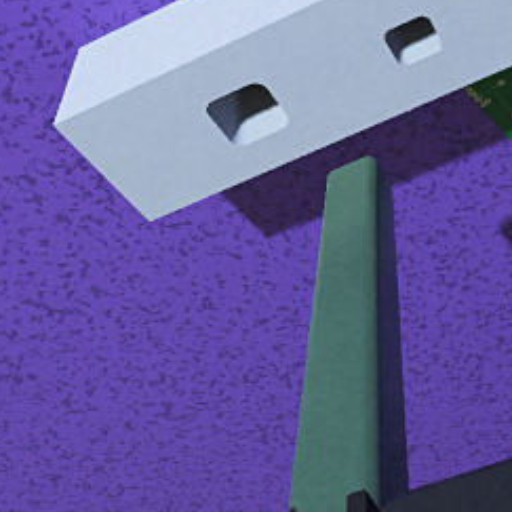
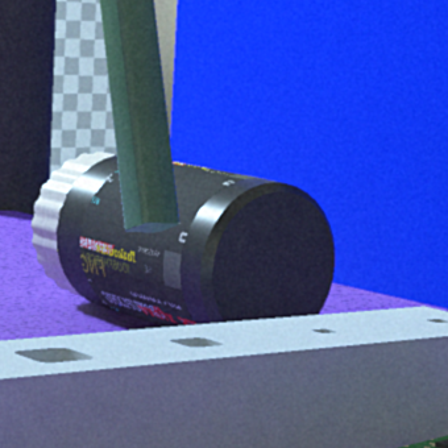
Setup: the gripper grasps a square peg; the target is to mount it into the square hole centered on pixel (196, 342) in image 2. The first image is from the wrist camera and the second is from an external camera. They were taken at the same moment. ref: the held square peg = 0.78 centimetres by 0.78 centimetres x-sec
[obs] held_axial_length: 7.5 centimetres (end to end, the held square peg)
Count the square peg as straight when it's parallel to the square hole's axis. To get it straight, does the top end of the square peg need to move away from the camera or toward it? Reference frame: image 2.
Toward
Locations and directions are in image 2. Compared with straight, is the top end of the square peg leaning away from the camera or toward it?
Away
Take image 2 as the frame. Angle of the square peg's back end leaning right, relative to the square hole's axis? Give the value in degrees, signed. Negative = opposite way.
-9
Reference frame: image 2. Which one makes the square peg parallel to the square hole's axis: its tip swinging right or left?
left
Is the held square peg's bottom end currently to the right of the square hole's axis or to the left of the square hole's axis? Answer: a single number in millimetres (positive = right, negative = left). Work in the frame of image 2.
-9.0
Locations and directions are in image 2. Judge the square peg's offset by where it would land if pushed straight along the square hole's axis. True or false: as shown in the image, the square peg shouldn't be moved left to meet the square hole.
True
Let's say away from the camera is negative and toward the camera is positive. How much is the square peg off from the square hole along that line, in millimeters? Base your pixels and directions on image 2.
+10.7 mm
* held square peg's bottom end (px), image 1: (360, 185)
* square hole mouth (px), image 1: (413, 41)
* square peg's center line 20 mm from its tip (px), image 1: (358, 264)
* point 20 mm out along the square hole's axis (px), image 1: (434, 124)
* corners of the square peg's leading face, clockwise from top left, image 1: (324, 173), (373, 152), (396, 198), (347, 218)
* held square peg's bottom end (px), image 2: (152, 227)
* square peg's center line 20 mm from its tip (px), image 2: (140, 117)
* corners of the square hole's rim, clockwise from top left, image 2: (166, 340), (201, 337), (227, 344), (192, 348)
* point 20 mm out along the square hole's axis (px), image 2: (202, 234)
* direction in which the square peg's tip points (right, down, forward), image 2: [0.12, 0.99, -0.12]
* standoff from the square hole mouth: 22.2 mm
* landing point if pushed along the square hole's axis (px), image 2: (146, 351)
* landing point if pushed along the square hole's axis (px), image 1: (347, 87)
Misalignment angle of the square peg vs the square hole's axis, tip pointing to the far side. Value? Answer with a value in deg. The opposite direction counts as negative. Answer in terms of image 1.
20
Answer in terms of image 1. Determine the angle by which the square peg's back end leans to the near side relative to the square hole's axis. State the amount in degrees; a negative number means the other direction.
20
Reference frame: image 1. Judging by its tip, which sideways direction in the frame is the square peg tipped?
Right
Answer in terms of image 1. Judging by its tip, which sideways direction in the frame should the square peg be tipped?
Left
